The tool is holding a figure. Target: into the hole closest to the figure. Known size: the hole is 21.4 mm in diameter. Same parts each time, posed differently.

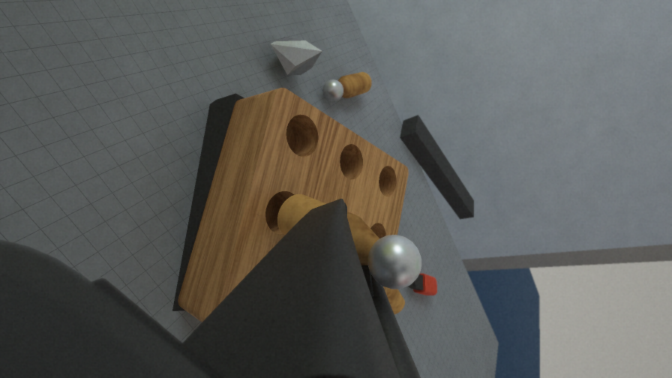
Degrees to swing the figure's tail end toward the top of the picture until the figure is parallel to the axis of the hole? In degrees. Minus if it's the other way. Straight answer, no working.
11
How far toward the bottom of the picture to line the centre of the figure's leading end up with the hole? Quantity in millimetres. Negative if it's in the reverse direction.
-0.3
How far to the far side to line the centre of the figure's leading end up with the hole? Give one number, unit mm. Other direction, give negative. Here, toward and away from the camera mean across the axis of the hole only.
-0.2
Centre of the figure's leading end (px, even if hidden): x=295, y=215
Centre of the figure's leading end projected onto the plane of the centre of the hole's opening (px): x=284, y=213

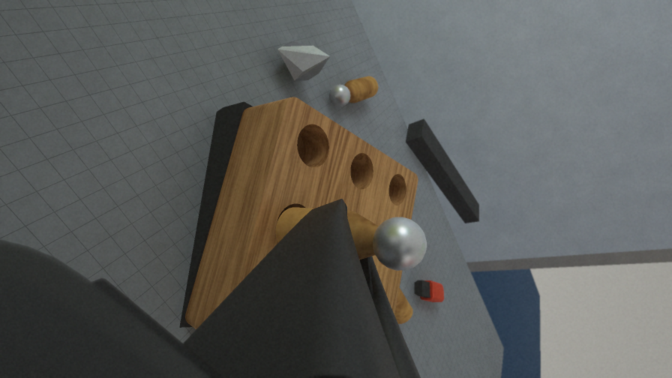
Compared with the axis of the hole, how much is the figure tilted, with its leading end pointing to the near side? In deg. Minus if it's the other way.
0
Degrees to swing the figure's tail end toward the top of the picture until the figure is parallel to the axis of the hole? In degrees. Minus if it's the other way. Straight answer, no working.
-2
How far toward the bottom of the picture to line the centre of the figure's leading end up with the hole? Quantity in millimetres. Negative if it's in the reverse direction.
-1.6
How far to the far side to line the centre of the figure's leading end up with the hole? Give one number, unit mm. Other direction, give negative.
1.1
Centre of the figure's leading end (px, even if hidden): x=293, y=229
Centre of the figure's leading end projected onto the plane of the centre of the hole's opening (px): x=292, y=229

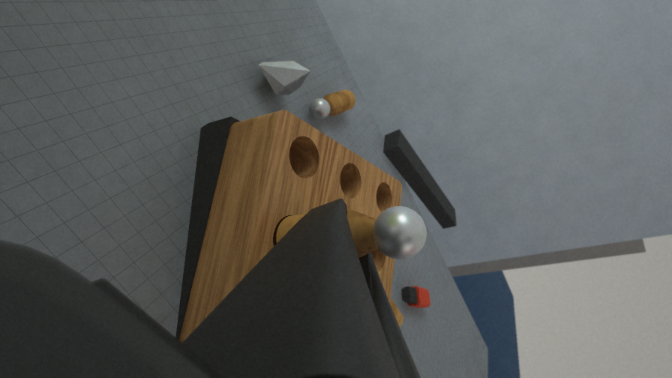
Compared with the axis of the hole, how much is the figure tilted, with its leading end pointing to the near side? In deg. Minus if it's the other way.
-5
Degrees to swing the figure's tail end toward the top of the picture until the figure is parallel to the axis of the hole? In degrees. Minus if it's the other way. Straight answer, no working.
-5
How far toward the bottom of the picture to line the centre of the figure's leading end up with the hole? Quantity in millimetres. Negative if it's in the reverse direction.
0.2
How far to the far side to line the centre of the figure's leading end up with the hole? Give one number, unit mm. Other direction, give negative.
0.2
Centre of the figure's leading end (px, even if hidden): x=293, y=237
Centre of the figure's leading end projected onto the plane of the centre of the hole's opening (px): x=290, y=237

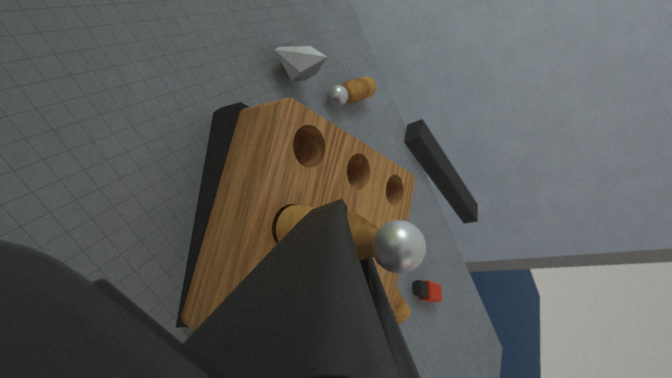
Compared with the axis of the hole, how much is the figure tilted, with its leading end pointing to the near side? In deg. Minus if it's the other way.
0
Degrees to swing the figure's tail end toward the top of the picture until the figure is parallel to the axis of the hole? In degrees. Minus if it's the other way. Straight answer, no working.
0
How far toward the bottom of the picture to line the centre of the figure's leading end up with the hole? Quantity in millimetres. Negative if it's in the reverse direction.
0.0
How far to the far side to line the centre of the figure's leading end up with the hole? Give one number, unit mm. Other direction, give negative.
0.0
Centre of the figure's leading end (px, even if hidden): x=293, y=226
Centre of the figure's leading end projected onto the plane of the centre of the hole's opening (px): x=290, y=226

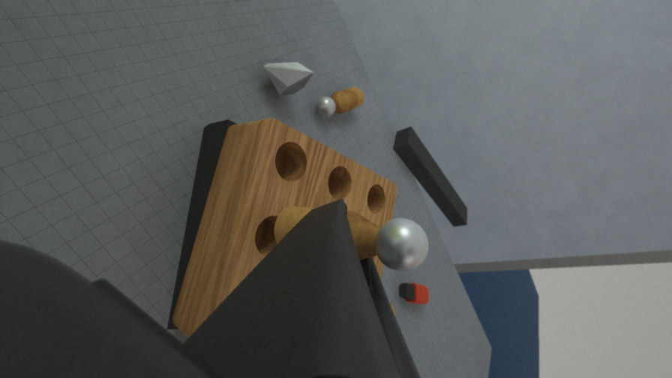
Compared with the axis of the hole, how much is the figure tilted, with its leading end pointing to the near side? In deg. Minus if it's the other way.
3
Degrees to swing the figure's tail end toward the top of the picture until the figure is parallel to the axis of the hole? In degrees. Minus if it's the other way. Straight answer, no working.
-2
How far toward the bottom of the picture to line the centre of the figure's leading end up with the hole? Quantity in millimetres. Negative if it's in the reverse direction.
5.5
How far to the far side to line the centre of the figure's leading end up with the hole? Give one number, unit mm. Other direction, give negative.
5.1
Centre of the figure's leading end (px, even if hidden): x=291, y=228
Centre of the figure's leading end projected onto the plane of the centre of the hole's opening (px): x=267, y=223

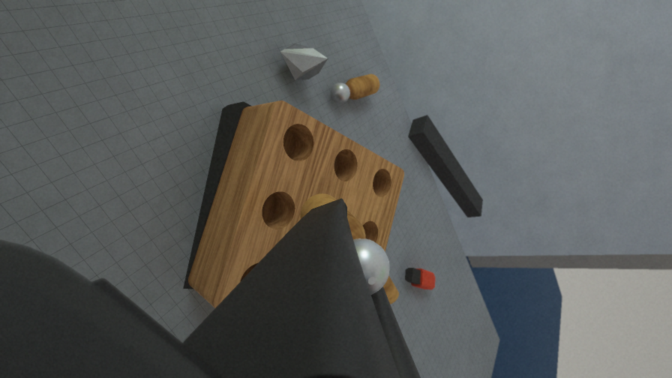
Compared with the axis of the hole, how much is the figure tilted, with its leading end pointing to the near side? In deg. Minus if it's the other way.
-23
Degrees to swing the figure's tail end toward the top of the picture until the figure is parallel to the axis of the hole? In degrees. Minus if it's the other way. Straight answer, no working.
15
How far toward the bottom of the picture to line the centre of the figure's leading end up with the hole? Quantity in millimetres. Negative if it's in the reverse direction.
3.7
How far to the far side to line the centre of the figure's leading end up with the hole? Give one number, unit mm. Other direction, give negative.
-3.3
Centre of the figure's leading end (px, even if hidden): x=320, y=213
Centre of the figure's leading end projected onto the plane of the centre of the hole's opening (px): x=285, y=205
